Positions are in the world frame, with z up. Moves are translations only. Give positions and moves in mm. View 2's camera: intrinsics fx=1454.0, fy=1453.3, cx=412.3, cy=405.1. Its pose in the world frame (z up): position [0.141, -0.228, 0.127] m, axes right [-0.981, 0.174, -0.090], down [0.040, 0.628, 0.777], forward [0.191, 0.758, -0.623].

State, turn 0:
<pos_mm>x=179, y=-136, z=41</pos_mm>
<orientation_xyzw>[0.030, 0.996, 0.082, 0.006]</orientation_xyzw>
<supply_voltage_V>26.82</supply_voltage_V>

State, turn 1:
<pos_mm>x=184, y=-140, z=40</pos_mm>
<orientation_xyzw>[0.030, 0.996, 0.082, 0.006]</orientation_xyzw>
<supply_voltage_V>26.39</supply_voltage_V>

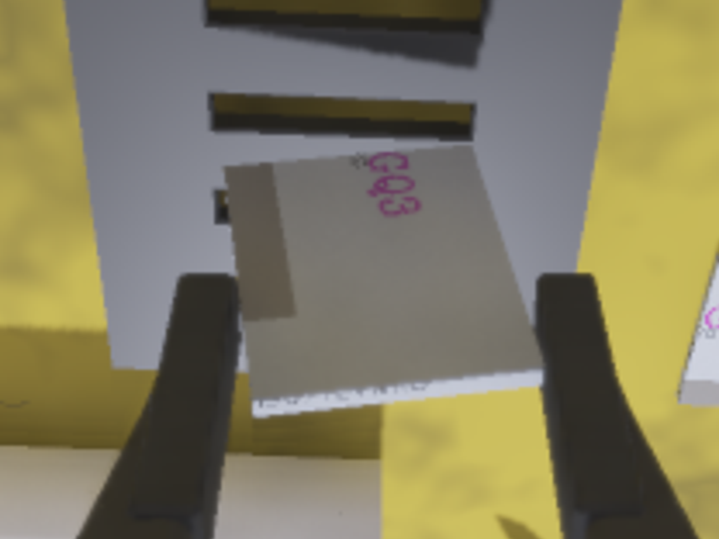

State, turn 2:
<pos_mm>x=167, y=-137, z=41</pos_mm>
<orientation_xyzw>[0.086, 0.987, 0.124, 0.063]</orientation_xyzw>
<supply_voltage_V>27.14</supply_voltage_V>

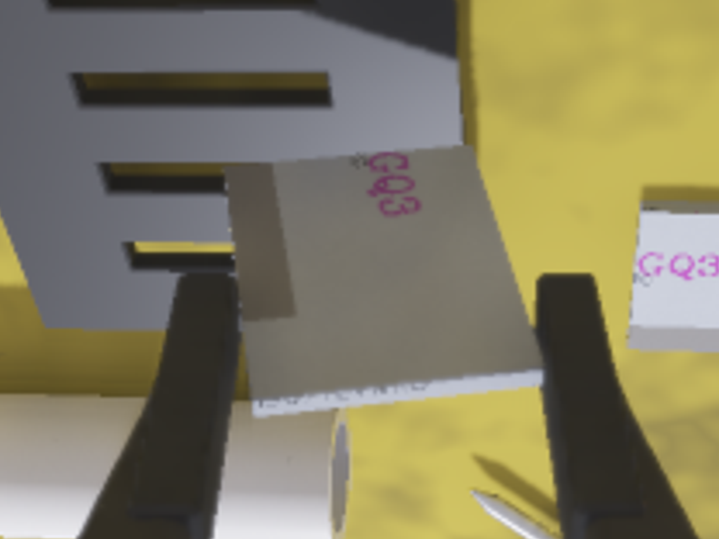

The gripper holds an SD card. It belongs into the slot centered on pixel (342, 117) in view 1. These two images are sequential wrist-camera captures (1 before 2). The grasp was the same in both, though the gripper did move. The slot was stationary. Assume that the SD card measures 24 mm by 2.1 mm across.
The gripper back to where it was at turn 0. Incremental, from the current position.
x=12, y=1, z=0
